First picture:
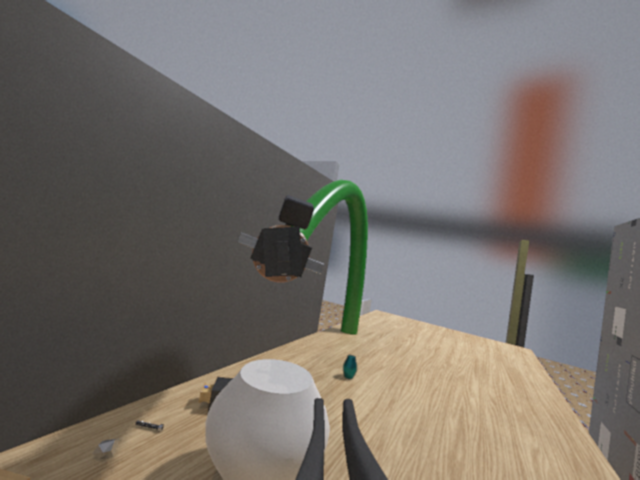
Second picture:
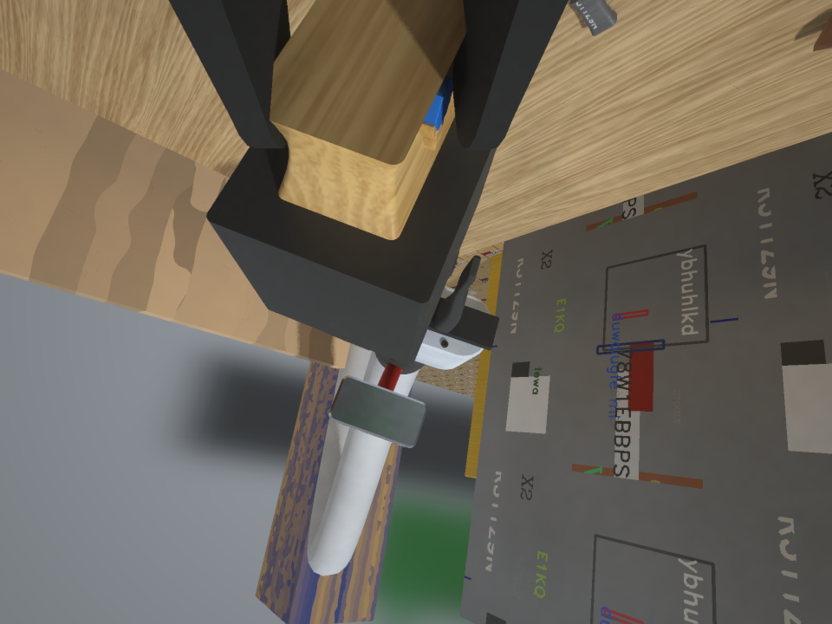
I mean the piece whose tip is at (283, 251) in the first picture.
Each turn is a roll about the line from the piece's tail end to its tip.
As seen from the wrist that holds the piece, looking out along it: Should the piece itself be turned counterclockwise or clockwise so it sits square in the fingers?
counterclockwise

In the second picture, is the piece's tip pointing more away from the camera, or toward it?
away

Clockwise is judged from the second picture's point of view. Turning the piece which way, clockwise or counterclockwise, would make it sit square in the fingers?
counterclockwise

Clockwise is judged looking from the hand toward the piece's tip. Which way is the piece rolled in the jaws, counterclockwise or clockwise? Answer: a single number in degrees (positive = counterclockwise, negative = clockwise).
-24.0
